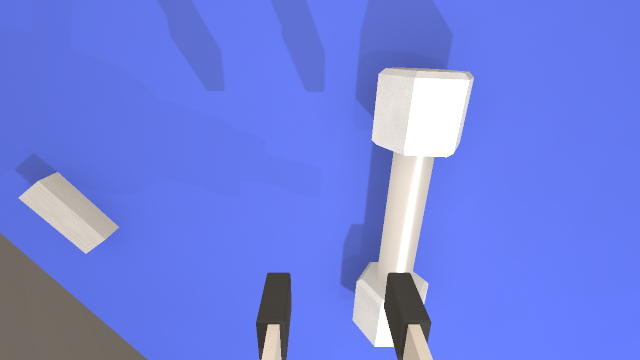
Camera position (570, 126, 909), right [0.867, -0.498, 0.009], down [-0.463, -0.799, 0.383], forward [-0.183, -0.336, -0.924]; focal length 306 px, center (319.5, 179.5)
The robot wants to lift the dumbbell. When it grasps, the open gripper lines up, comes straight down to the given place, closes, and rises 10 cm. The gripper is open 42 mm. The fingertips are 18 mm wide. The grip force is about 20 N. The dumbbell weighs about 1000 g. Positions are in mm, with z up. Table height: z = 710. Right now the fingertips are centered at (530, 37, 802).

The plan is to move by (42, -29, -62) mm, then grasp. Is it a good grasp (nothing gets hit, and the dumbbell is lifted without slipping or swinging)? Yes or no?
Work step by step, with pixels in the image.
Open fingertips: (378, 225) and (443, 225)
Their height above the table: 30 mm
Way in: clear.
The fingers overlap it by 5 mm from their tips.
They meet a corner or a slope.
That's too steep for friction to hold.
Answer: No
